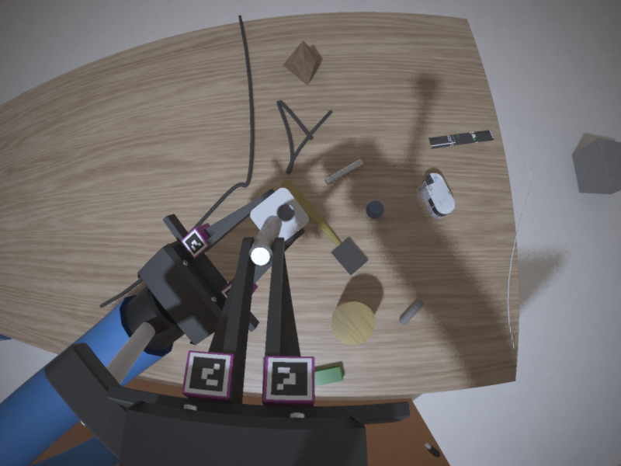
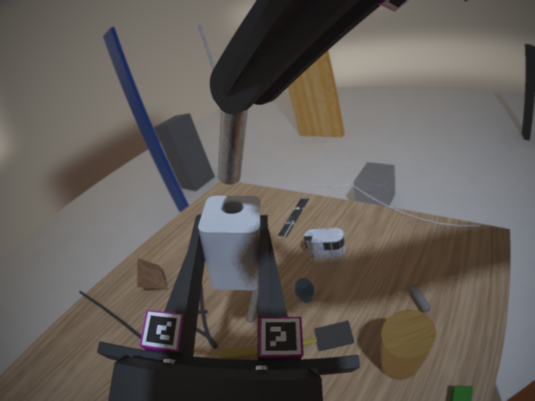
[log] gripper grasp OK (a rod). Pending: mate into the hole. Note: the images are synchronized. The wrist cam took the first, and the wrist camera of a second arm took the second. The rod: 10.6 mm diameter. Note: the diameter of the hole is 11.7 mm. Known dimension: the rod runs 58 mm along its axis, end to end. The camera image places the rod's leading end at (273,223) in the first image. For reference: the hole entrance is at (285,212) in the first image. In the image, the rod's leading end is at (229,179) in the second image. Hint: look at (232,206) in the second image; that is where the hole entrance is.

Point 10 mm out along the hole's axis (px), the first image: (285,212)
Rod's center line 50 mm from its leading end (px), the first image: (262,250)
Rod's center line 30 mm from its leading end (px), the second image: (233,120)
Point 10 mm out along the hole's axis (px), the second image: (231,190)
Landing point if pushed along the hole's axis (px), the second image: (232,216)
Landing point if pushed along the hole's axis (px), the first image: (275,222)
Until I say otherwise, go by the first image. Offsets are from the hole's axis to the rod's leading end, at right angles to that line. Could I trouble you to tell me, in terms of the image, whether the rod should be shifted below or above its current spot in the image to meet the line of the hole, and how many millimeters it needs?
Above, 6.3 mm
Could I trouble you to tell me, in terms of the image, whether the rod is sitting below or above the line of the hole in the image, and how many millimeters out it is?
Below, 6.3 mm
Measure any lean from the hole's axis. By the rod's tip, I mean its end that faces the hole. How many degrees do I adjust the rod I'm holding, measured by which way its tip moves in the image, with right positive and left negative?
-2°
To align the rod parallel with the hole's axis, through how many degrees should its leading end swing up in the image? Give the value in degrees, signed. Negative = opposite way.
-12
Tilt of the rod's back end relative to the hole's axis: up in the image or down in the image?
Down
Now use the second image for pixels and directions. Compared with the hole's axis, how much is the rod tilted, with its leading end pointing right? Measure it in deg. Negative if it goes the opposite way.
-7
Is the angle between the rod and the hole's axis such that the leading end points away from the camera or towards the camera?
Away
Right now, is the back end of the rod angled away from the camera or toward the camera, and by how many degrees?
Toward the camera, 10 degrees
